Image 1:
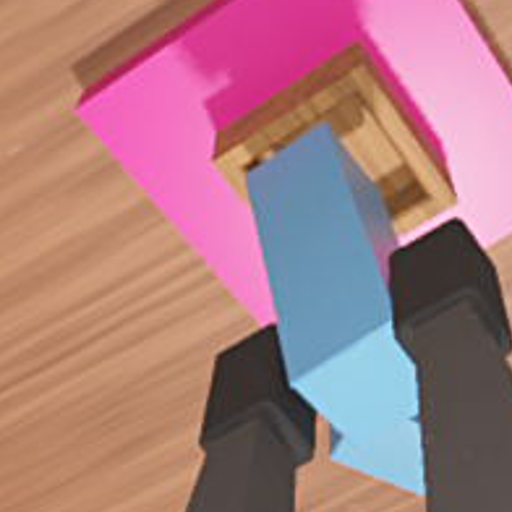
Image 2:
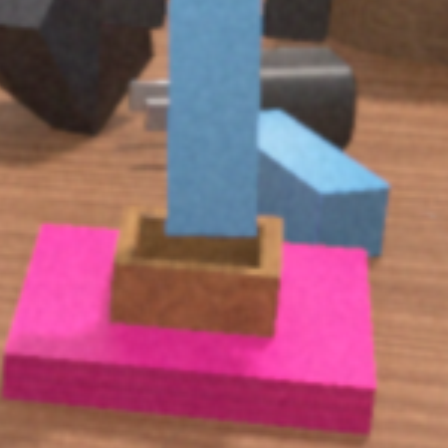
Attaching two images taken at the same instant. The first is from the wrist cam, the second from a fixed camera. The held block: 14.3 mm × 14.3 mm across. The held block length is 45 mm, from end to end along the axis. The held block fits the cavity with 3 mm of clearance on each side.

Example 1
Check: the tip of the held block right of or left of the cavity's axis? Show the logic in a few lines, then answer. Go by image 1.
Tip at (311, 180), cavity at (337, 183)
Gap along the axis ≈ 3.8 mm
Pushed straight in, it lands at (310, 169)
Its miss has a component of 25.4 px left
Scale that way ≈ 6.66 px/mm
Offset = 25.4 / 6.66 = 3.8 mm
Answer: left

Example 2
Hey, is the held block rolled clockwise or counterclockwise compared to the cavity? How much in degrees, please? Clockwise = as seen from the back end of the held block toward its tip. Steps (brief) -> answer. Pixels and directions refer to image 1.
Across its tip, its midline runs from (271, 207) to (351, 153)
Matched to the cavity, that would run from (271, 207) to (351, 153)
So it's rolled about 0°
Answer: 0°

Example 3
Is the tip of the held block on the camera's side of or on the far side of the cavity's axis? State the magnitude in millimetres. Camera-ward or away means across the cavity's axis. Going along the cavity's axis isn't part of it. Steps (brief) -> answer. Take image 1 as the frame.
Image 1: tip at (311, 180), cavity at (337, 183)
Image 2: tip at (212, 228), cavity at (199, 239)
Let g be the gap along the axis, d the offset away from image 1's camera, and s the offset to the right in image 1
s ≈ -3.8 mm
In image 1 it looks -0.7 mm out along the axis: 0.44 g + 0.9 d + 0.02 s = -0.7
In image 2 it looks 2.0 mm out along the axis: 0.93 g + 0.31 d + 0.19 s = 2.0
Solving: g = 3.8 mm, d = -2.5 mm
Answer: camera's side, 2.5 mm

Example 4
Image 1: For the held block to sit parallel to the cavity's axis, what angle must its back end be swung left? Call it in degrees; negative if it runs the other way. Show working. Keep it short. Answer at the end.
Tip at (311, 180)
30 mm back along its center line: (350, 305)
If it were straight, that would be at (314, 287)
The difference has a component of 34.9 px right
At about 8.07 px/mm, that's 34.9 / 8.07 = 4.3 mm
Its back end leans asin(4.3 / 30) = 8° that way, so its tip points left
Answer: 8

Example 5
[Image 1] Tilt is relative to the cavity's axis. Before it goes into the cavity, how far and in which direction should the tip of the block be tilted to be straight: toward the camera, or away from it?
6° away from the camera

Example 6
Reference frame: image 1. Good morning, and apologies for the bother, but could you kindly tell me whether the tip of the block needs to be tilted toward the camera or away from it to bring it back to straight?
Away
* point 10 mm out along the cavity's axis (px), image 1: (339, 214)
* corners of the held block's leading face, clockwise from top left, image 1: (243, 175), (324, 119), (376, 185), (298, 237)
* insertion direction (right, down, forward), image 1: [-0.05, -0.51, 0.86]
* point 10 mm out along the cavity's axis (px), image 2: (204, 183)
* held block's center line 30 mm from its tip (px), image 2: (215, 47)
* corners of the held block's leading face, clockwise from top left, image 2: (170, 219), (256, 220), (256, 238), (166, 236)
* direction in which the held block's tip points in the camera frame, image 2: [0.03, 0.98, 0.22]
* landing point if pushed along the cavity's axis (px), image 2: (210, 249)

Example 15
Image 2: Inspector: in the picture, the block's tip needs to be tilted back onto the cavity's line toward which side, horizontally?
Left

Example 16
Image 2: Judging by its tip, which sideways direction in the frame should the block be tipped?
Left
